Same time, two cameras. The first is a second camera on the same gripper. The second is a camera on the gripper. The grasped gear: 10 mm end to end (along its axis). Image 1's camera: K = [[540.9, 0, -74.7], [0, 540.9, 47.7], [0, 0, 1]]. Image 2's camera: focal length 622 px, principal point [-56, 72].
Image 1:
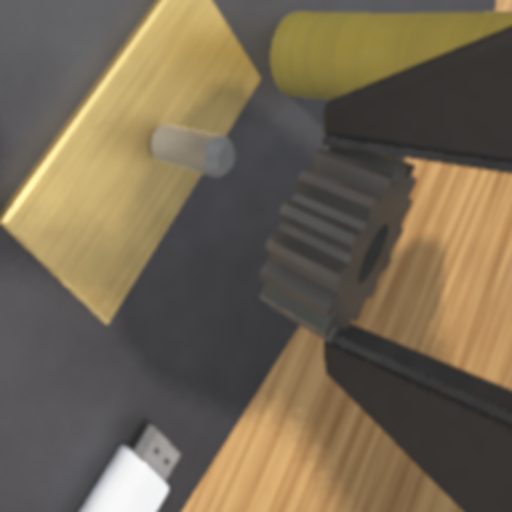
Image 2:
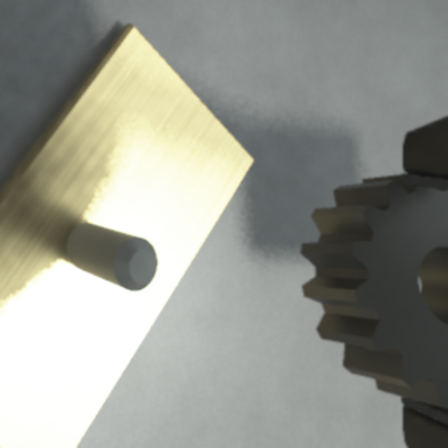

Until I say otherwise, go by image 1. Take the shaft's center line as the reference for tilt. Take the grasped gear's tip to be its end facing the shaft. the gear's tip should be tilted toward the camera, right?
no
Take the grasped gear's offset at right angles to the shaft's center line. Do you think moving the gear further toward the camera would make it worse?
Yes
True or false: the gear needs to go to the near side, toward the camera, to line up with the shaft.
False
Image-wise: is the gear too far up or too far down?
Too far down
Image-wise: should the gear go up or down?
Up
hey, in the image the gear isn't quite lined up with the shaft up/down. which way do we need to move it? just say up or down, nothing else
up
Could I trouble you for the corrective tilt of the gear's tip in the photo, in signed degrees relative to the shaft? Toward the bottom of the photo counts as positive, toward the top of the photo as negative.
+9°
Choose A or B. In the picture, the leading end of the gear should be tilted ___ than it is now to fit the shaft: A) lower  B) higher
A
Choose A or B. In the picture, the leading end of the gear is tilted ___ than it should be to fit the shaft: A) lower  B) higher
B
